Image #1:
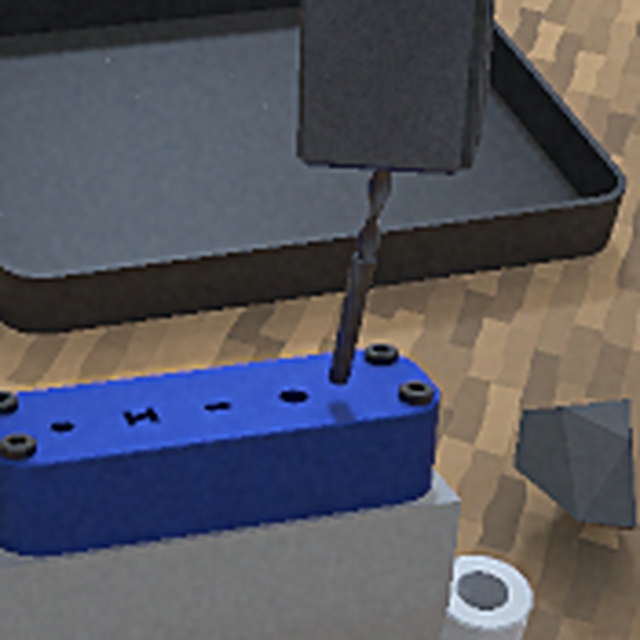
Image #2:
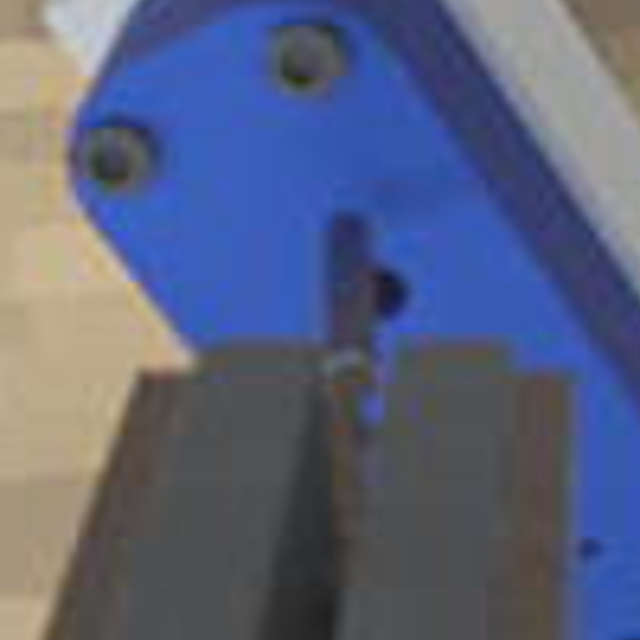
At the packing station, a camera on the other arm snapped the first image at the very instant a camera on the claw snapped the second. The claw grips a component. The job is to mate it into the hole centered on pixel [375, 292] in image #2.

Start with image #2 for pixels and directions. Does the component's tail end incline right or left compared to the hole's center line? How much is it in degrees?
6° right
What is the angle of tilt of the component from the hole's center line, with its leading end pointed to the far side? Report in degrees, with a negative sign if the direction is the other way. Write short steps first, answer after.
Leading end at (346, 231)
30 mm back along its center line: (350, 431)
If it were straight, that would be at (284, 500)
The difference has a component of 73.2 px to the near side
At about 13.65 px/mm, that's 73.2 / 13.65 = 5.4 mm
Its tail end leans asin(5.4 / 30) = 10° that way, so its leading end points to the far side
Final answer: +10
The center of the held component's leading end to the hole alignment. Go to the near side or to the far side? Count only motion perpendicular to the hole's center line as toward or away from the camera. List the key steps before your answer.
Image #2: leading end at (346, 231), hole at (375, 292)
Image #1: leading end at (338, 380), hole at (293, 396)
Let g be the gap along the axis, d the offset away from image #2's camera, and s the offset to the right in image #2
s ≈ -3.0 mm
In image #2 it looks -3.9 mm out along the axis: 0.56 g + 0.83 d + 0.01 s = -3.9
In image #1 it looks 2.8 mm out along the axis: 0.9 g + 0.17 d - 0.4 s = 2.8
Solving: g = 3.0 mm, d = -6.7 mm
Final answer: far side
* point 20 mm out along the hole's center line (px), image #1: (297, 283)
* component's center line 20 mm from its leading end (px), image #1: (360, 276)
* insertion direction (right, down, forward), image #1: [0.02, 0.81, 0.59]
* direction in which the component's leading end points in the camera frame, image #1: [-0.09, 0.69, 0.71]
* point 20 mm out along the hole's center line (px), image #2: (341, 461)
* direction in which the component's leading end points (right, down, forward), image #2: [-0.14, -0.24, 0.96]
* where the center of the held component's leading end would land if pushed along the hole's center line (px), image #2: (352, 210)
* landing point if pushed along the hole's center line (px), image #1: (337, 397)
